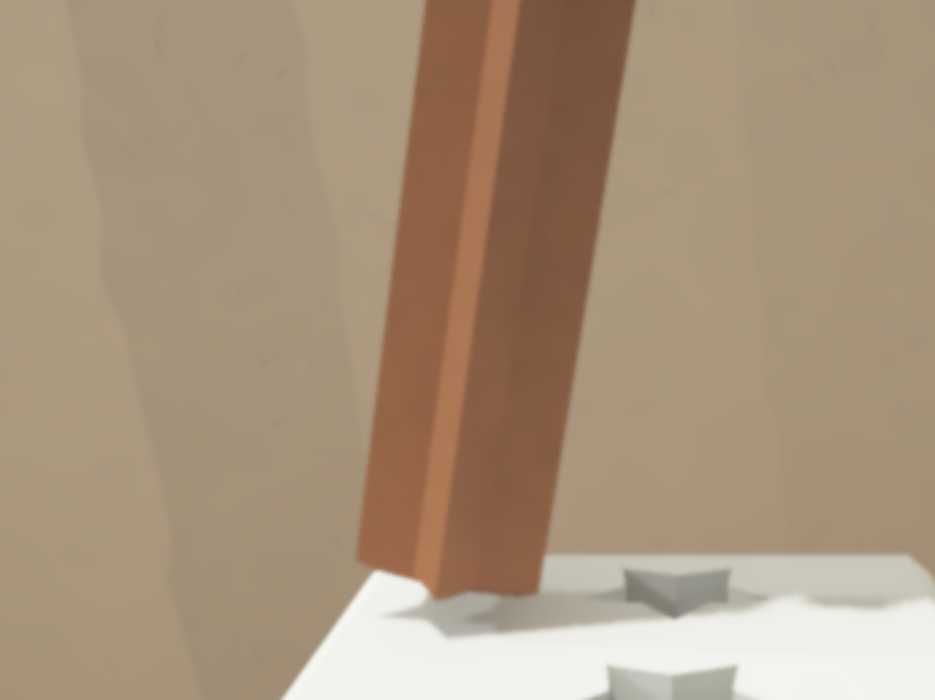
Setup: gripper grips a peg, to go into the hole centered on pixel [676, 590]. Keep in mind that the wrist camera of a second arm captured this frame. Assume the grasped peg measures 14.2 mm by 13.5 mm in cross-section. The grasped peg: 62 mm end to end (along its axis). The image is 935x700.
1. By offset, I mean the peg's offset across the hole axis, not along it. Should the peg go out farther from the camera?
Yes

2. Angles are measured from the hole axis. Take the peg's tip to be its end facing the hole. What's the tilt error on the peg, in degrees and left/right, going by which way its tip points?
10° left

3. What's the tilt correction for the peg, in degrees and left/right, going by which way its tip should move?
10° right

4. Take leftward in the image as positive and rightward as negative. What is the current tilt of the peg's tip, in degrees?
10°

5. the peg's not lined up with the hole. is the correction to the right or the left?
to the right

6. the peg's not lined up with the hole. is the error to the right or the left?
to the left

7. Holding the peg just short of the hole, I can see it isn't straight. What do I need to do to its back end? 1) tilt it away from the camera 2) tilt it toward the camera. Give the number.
1

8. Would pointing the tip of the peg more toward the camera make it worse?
No
